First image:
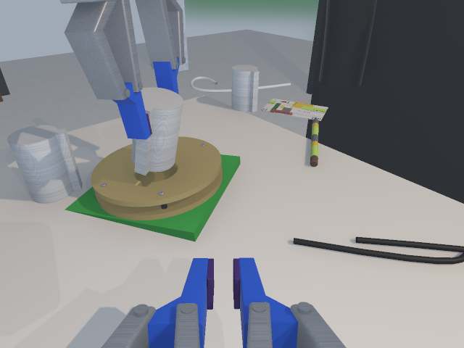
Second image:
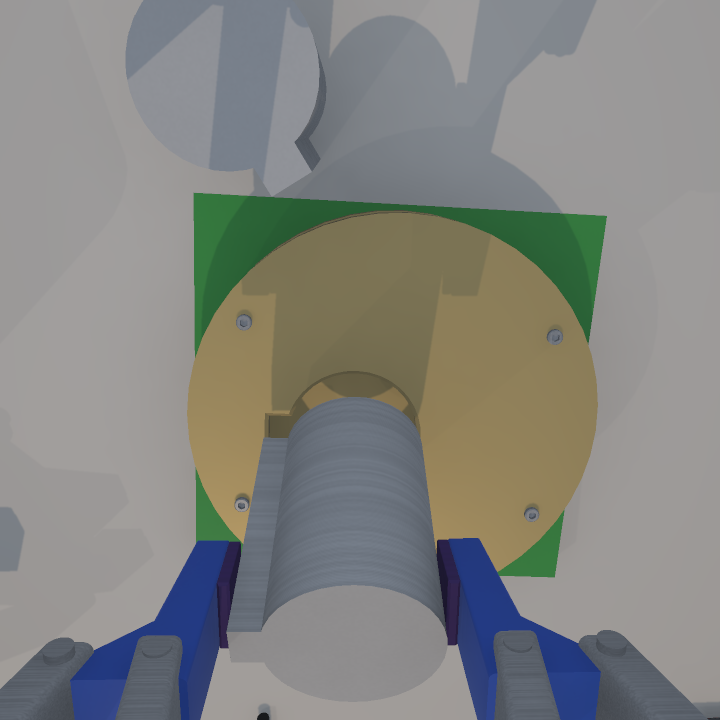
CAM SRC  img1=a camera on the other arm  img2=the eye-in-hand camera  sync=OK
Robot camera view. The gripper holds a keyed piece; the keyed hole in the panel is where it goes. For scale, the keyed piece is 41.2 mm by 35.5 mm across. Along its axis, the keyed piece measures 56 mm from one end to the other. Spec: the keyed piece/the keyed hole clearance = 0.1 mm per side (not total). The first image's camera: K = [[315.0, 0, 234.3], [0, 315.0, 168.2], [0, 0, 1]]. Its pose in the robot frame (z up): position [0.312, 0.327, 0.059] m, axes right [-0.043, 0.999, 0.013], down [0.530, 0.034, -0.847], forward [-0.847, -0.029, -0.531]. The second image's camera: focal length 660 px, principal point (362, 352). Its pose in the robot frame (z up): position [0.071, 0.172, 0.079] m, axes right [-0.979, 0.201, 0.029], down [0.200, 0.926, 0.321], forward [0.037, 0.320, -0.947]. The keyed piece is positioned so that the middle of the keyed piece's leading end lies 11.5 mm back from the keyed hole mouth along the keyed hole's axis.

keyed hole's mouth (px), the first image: (156, 170)
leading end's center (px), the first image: (153, 158)
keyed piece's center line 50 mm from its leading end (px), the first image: (158, 105)
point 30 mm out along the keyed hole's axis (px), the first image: (149, 139)
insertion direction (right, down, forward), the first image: [0.06, 0.86, 0.51]
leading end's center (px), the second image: (354, 452)
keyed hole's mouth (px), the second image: (353, 436)
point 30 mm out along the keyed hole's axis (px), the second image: (355, 483)
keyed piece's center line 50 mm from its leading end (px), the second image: (353, 618)
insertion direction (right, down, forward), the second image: [-0.03, -0.25, 0.97]
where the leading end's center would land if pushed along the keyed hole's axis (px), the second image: (353, 435)
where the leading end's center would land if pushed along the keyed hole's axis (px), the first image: (156, 170)
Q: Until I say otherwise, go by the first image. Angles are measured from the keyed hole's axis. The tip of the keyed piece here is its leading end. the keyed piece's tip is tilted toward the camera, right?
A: no
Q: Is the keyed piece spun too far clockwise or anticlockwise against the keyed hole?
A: anticlockwise
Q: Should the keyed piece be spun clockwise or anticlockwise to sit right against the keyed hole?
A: clockwise
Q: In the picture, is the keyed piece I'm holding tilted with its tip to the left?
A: Yes
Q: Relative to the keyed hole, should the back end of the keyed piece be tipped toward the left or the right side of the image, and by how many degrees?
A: Toward the left side, 13.6 degrees
